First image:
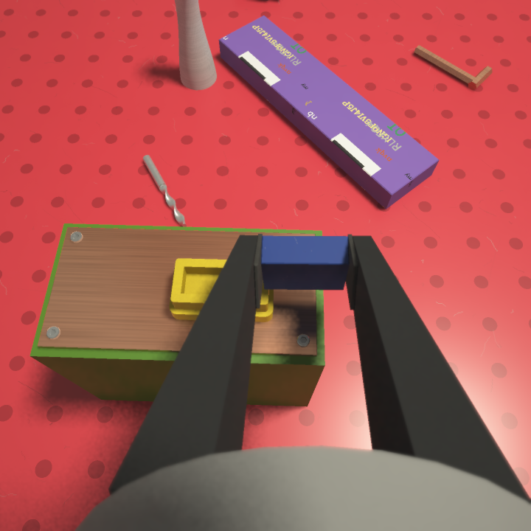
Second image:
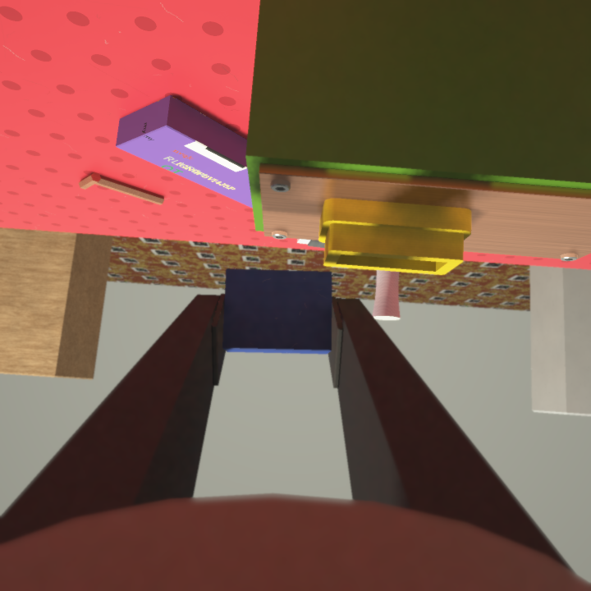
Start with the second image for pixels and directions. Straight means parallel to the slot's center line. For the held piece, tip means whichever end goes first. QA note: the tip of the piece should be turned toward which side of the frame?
Right
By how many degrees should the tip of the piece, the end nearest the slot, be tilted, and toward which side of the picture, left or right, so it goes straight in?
3° to the right
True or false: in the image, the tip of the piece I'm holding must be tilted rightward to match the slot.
True
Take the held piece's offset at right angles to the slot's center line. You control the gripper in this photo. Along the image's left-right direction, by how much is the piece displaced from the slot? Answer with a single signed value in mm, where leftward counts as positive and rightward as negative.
+31.9 mm
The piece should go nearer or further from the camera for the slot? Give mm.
Further, 2.9 mm.
